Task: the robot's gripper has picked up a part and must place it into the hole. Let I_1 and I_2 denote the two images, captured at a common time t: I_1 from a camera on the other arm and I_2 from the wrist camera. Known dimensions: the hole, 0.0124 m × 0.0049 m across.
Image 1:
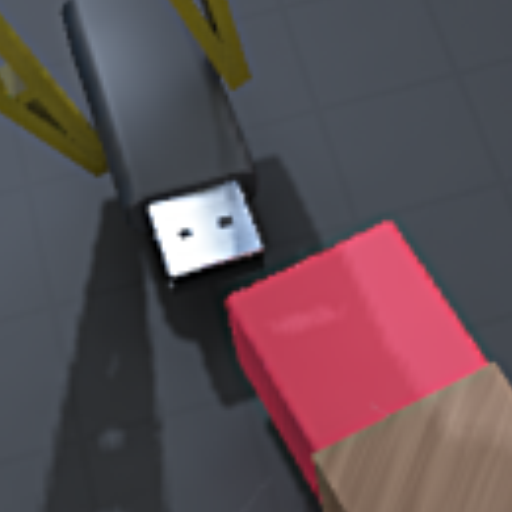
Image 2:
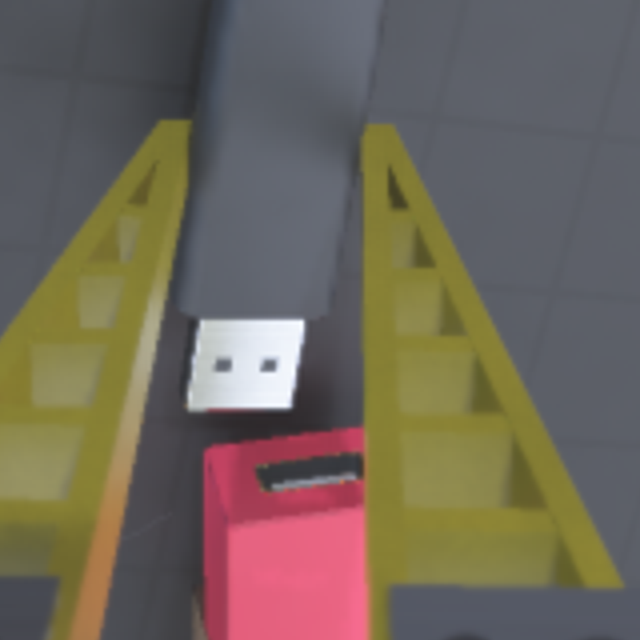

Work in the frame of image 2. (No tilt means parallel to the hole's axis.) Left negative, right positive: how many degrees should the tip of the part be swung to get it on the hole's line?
8.6°

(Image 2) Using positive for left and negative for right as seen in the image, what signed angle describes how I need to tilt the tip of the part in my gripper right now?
-8.6°

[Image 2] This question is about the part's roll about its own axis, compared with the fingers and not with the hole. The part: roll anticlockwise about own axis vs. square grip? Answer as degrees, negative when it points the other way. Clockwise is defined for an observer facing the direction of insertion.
17.4

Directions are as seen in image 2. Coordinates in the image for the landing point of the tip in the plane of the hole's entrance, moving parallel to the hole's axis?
(234, 474)

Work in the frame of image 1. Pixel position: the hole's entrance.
(314, 291)

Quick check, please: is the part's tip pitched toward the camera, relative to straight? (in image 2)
Yes

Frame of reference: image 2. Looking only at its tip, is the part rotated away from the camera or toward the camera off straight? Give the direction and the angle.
Toward the camera, 2.8°

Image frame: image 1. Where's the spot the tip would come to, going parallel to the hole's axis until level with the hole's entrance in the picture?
(252, 328)

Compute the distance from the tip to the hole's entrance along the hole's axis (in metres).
0.0098 m

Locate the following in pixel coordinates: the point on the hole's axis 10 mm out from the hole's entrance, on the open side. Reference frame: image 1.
(279, 235)

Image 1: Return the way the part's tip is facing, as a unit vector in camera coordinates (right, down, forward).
[0.36, 0.71, -0.61]

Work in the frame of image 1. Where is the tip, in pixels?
(219, 272)

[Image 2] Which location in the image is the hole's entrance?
(312, 471)

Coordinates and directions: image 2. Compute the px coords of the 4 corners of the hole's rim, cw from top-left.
(255, 466), (359, 452), (370, 477), (264, 492)

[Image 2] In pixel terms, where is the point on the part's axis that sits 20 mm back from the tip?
(261, 237)

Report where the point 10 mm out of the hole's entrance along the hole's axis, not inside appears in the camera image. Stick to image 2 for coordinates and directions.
(314, 396)

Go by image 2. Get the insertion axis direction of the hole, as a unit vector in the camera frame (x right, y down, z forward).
[-0.02, 0.94, 0.34]

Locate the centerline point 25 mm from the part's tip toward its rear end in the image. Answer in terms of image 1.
(168, 131)

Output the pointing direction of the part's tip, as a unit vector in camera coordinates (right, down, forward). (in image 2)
[-0.16, 0.94, 0.28]

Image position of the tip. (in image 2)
(234, 399)

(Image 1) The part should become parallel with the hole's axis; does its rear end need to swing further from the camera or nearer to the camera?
Nearer

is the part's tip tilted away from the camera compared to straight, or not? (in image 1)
no
